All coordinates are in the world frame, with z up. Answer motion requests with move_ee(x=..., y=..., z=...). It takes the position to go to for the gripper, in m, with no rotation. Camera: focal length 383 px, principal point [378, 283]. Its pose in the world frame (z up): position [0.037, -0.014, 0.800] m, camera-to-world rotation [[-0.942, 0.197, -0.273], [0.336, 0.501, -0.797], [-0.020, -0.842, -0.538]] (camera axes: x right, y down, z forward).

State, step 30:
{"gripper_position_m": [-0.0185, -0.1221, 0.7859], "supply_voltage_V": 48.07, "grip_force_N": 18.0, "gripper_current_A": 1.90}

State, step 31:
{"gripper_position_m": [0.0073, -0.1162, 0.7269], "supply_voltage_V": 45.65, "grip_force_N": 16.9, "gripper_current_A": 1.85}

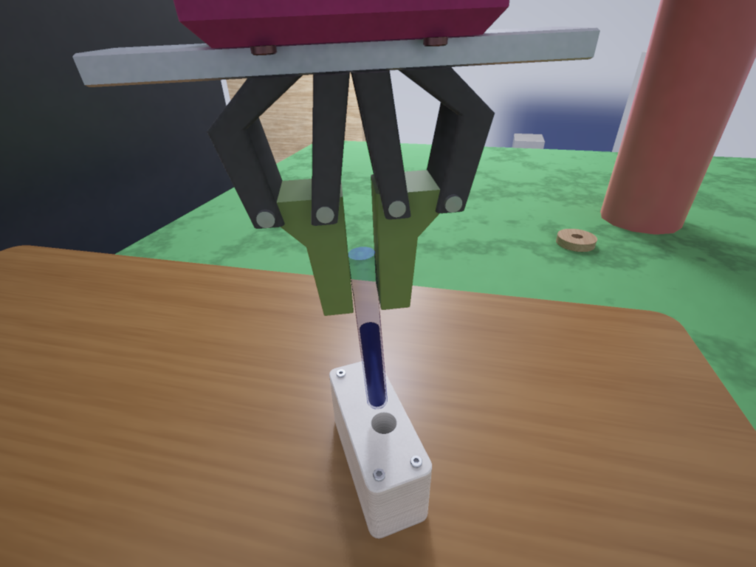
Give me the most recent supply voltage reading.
45.65 V
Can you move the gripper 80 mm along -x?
move_ee(x=-0.0727, y=-0.1162, z=0.7269)
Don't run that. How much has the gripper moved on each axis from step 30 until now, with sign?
[0.0258, 0.0059, -0.0590]
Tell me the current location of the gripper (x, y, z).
[0.0073, -0.1162, 0.7269]
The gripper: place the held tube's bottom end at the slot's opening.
move_ee(x=0.0062, y=-0.1117, z=0.7186)
